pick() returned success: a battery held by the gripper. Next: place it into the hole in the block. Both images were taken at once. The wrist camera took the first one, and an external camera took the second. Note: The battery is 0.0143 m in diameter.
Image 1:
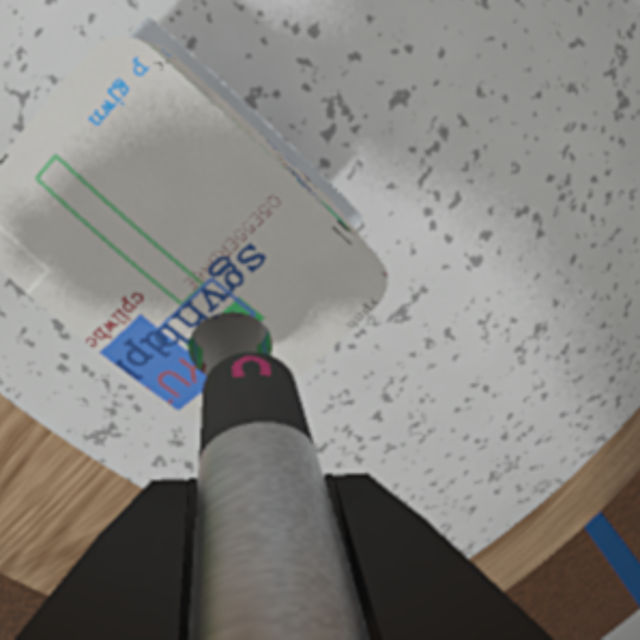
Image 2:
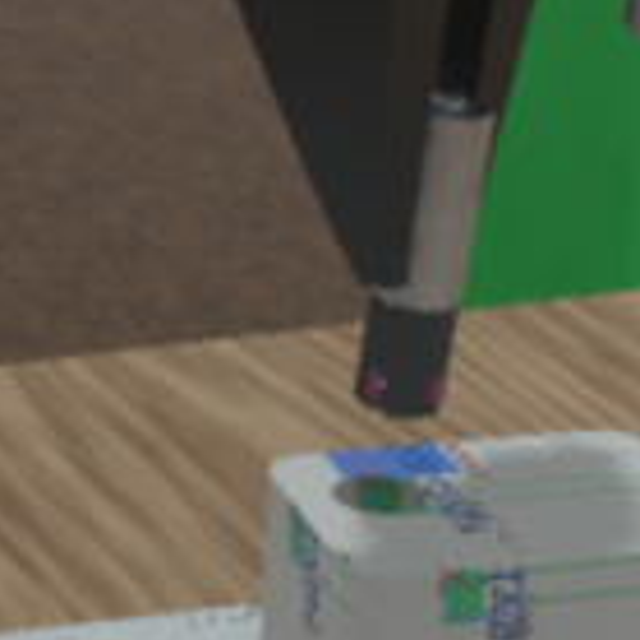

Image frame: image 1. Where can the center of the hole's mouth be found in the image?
(230, 348)
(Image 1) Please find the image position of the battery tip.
(249, 390)
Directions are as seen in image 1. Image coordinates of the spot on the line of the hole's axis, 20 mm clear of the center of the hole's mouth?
(234, 415)
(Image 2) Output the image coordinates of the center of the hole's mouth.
(378, 494)
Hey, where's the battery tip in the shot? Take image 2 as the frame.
(397, 401)
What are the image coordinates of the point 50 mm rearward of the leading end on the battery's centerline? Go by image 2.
(448, 104)
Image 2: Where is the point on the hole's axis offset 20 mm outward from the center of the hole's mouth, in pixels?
(386, 379)
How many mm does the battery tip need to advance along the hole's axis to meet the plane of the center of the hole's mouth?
18 mm
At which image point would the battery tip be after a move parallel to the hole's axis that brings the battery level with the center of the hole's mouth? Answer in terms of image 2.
(389, 503)
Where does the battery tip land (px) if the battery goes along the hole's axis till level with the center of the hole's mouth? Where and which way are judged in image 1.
(243, 333)
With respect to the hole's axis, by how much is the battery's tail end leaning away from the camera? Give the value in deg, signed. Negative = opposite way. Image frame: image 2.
-2.2
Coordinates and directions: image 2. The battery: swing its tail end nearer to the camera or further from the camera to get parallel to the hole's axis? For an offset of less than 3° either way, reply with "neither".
neither
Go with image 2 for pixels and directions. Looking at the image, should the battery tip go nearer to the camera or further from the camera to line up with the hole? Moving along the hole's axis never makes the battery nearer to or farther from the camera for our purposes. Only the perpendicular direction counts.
further
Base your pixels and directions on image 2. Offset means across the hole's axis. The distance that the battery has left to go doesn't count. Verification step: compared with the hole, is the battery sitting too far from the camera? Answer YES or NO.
NO
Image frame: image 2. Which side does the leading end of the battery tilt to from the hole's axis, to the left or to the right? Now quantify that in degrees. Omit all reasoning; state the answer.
left, 5.4°
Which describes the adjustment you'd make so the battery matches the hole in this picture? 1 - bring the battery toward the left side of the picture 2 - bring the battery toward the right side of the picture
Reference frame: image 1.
1
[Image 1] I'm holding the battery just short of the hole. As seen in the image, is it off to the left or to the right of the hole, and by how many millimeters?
To the right, 3 mm
